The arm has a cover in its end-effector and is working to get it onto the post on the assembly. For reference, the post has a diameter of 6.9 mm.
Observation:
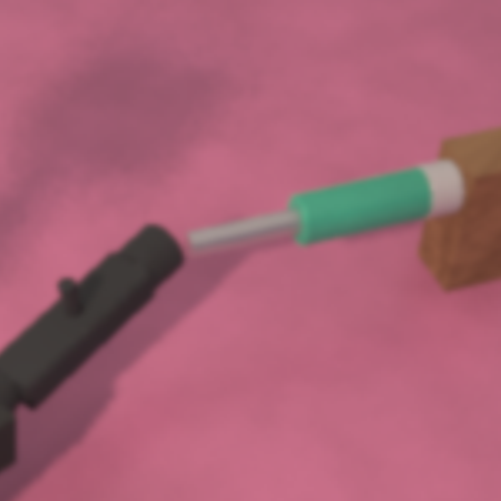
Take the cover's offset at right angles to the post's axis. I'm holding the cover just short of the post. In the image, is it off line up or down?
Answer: up

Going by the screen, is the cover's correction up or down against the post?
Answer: The correction is down on the screen.

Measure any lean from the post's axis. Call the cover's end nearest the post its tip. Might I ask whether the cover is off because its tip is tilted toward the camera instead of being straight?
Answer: No

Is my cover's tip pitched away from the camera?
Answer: Yes.

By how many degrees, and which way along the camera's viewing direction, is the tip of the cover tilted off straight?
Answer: 22° away from the camera

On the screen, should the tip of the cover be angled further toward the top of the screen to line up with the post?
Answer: No
